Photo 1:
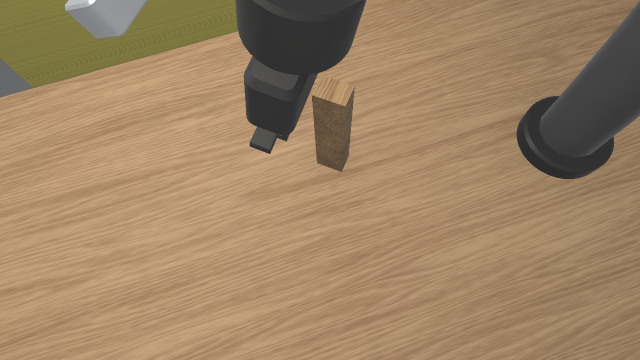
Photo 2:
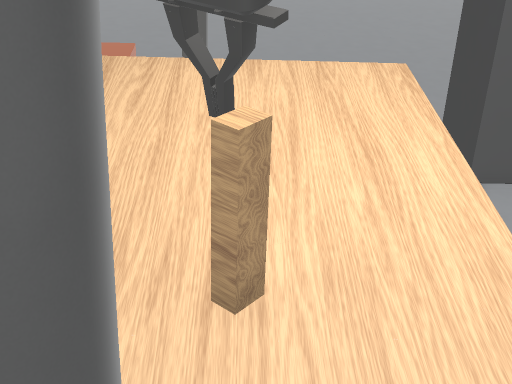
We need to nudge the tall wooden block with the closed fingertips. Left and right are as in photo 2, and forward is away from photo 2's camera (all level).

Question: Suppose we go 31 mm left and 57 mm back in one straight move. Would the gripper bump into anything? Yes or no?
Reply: No
